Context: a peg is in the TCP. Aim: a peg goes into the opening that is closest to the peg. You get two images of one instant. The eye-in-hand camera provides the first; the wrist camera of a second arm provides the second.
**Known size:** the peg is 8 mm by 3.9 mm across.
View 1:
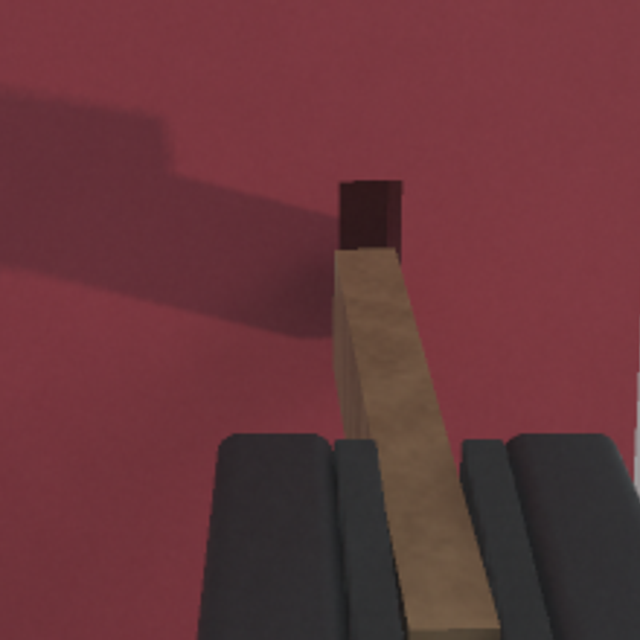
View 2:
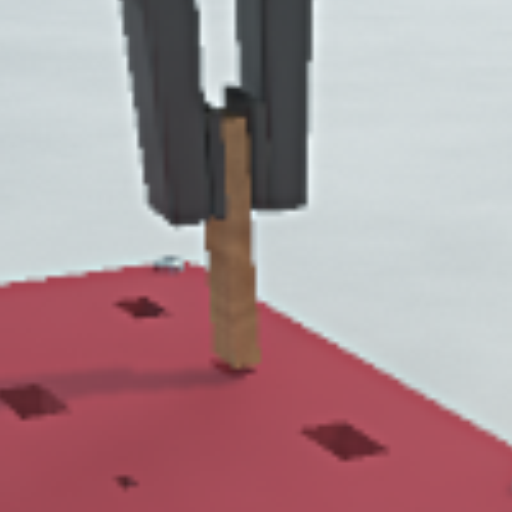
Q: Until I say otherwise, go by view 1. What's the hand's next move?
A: Move the peg 1 mm to the right and 3 mm toward the viewer. Then slide it straight in.
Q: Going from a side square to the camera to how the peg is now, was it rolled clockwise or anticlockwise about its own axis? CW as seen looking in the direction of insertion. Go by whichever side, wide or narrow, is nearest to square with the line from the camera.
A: clockwise
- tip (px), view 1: x=363, y=307
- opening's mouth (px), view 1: x=369, y=240
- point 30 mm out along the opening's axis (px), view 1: x=443, y=525
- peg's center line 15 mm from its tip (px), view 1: x=393, y=444
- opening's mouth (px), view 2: x=232, y=367
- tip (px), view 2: x=236, y=358
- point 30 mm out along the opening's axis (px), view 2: x=217, y=160
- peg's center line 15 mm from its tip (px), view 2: x=230, y=255
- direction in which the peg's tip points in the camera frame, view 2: [-0.02, 0.90, 0.43]
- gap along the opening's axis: 2 mm
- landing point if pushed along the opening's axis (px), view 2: x=237, y=374
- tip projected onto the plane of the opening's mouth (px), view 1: x=359, y=289
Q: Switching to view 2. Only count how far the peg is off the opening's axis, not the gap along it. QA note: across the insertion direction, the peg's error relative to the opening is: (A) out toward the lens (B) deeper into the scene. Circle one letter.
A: A
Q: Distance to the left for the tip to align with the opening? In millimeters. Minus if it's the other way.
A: 1
